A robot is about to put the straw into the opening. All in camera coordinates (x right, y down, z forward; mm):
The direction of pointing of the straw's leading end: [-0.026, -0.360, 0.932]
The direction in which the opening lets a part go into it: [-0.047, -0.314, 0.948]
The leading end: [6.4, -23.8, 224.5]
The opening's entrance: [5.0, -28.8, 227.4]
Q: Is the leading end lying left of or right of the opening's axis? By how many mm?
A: 1.2 mm right

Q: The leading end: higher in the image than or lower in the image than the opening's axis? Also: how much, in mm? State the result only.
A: 3.8 mm lower

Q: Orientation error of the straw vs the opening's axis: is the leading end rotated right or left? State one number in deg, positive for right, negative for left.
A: 1.2

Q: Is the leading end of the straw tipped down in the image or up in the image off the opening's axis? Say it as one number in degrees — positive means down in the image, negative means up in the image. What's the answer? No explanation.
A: -2.8
